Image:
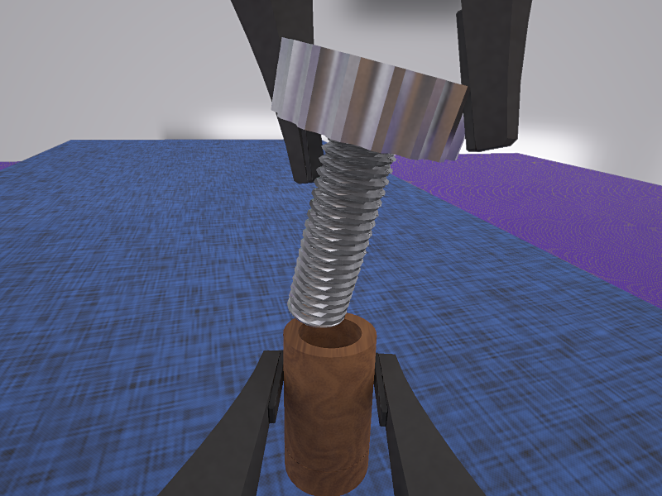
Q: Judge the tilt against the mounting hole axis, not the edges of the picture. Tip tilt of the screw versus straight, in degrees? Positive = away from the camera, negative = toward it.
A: +12.1°
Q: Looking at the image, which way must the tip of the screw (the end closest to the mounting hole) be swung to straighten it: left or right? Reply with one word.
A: right
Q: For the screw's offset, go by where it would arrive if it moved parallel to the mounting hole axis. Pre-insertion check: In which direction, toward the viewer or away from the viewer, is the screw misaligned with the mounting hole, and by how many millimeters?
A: Away from the viewer, 1.2 mm
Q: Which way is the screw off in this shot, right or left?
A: It's off to the left.
